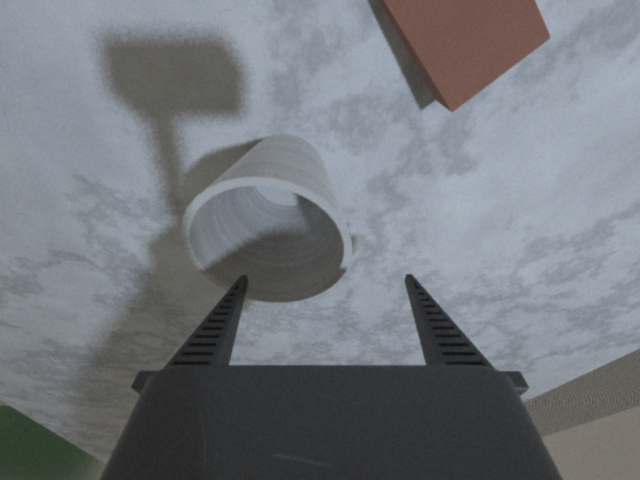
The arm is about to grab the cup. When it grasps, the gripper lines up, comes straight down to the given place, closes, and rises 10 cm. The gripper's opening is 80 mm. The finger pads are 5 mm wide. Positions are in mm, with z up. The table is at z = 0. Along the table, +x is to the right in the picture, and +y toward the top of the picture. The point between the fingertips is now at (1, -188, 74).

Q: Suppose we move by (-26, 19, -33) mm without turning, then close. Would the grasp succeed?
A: Yes.

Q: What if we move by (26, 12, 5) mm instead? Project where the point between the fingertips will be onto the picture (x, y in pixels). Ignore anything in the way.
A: (382, 268)

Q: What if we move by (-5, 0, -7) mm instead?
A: (315, 267)
